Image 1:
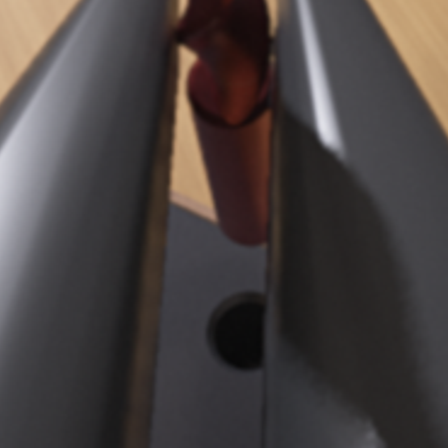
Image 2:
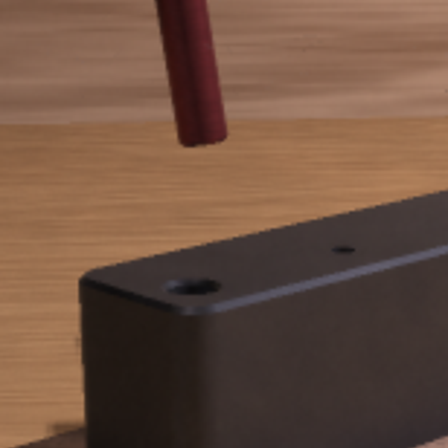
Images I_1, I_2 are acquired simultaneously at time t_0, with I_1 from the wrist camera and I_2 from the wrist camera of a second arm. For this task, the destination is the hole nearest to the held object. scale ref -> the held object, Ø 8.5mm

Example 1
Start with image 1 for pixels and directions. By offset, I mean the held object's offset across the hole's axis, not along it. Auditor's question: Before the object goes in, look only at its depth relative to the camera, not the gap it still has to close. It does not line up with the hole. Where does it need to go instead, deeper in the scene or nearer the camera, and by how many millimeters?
Nearer the camera, 3 mm

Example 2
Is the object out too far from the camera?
Yes

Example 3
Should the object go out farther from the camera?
No

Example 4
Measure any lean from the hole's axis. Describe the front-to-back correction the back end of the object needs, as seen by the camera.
Leaning away from the camera

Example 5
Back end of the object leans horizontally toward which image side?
Left
